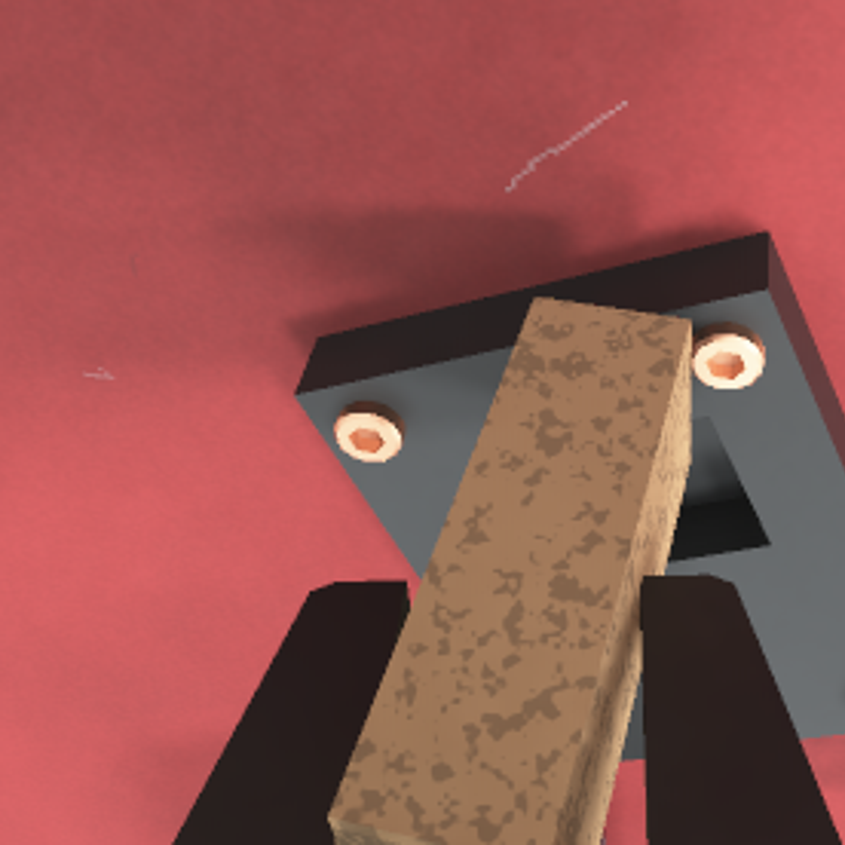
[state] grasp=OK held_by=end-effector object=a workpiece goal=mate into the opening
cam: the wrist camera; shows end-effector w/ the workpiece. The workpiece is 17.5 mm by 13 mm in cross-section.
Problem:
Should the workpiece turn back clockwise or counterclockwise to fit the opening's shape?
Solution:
counterclockwise
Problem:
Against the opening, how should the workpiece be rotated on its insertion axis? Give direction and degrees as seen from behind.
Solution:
Anticlockwise 20.3°
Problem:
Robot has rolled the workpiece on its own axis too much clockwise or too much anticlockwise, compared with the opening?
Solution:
clockwise
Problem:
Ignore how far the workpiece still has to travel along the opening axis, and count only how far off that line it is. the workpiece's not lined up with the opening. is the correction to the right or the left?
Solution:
to the right
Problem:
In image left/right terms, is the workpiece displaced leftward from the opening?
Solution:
Yes
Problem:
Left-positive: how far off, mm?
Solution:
6 mm
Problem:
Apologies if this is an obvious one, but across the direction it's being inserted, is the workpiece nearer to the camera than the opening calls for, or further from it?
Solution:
nearer
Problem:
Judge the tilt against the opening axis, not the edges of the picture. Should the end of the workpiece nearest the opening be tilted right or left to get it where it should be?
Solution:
left
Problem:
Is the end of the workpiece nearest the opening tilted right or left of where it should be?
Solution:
right
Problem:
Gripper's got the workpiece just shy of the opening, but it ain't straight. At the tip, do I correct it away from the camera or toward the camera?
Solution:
Away
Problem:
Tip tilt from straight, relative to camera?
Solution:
3.8° toward the camera.
